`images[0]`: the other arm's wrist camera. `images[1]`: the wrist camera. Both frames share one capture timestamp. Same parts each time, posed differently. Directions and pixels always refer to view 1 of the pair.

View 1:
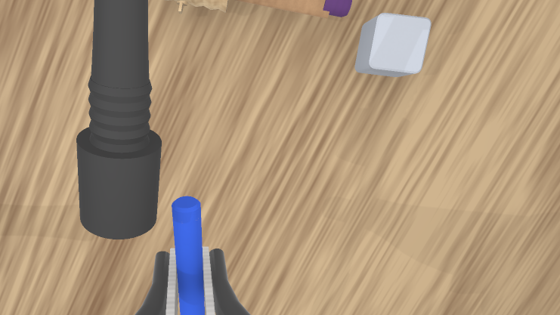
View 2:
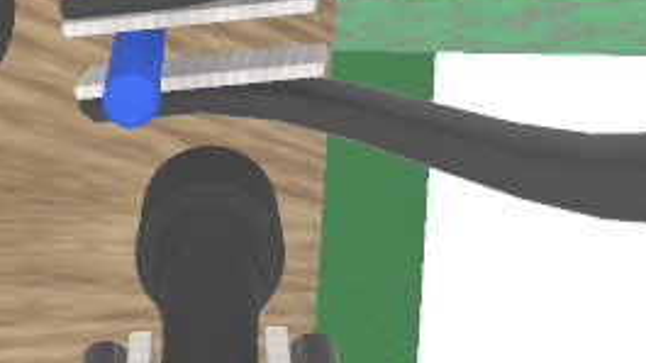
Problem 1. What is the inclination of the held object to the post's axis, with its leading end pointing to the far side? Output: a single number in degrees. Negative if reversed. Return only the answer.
2

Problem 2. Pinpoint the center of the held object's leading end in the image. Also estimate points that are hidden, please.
(118, 217)

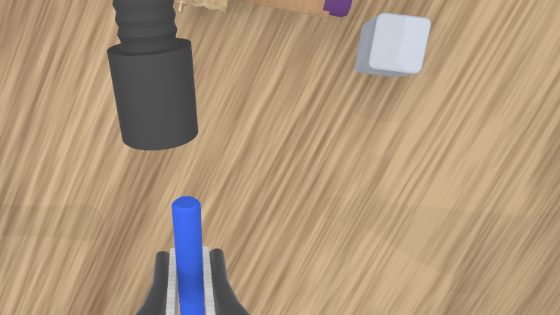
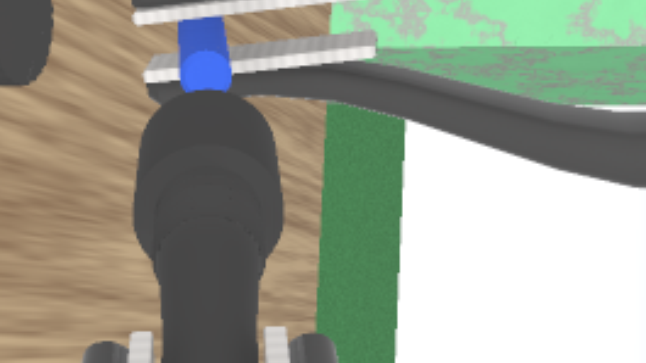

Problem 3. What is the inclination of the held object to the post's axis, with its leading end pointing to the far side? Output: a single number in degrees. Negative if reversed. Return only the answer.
-2

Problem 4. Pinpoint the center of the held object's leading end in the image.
(160, 135)

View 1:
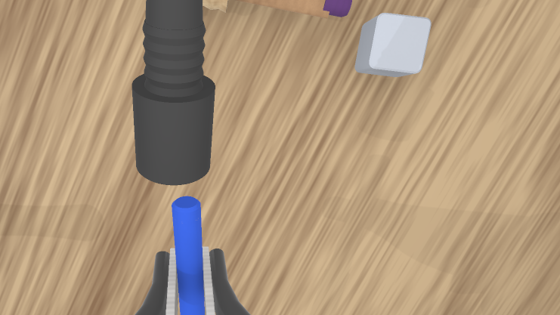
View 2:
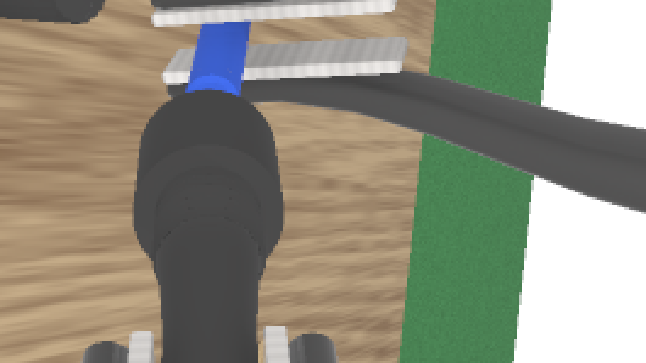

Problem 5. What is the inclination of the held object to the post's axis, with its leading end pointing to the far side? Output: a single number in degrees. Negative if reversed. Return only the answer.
6

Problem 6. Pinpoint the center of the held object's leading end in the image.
(173, 164)
